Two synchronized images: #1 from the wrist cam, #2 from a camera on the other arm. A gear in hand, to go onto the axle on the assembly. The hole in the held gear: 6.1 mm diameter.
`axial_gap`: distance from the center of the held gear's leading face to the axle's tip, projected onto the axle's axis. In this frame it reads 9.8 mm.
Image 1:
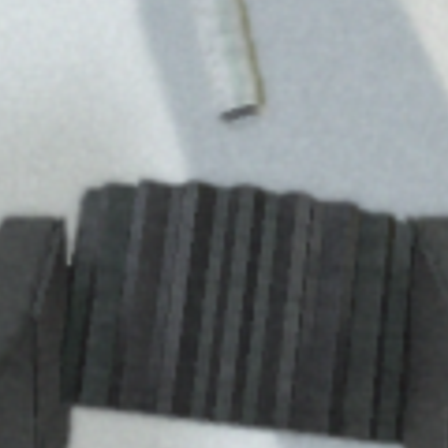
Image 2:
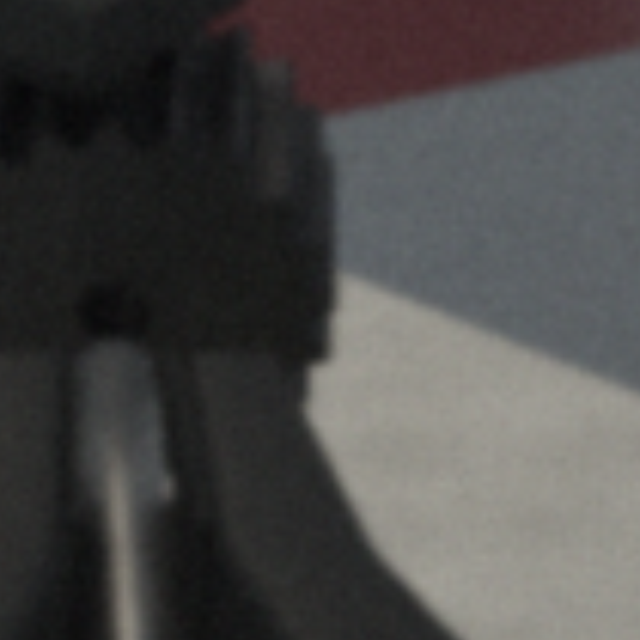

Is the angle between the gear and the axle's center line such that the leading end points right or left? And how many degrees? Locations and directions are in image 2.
7° left
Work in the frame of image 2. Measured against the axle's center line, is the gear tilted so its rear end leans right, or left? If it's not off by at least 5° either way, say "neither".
right
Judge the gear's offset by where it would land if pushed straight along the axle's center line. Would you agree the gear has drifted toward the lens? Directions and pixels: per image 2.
Yes
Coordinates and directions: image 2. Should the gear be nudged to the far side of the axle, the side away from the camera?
Yes
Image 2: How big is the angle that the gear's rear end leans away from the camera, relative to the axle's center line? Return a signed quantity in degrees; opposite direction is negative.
-17
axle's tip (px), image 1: [244, 123]
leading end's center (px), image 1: [249, 216]
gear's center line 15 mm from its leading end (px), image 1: [232, 363]
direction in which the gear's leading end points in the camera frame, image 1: [0.12, -0.97, 0.21]
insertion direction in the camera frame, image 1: [-0.19, -0.94, 0.30]
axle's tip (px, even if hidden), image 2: [113, 373]
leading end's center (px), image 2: [115, 314]
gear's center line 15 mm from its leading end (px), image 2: [127, 209]
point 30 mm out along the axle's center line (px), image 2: [105, 258]
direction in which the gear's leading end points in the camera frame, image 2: [-0.09, 0.55, -0.83]
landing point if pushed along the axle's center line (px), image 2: [118, 354]
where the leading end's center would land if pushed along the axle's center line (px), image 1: [230, 126]
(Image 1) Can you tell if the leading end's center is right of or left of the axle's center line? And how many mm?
1 mm left
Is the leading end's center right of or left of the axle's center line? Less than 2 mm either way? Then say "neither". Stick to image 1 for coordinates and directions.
neither
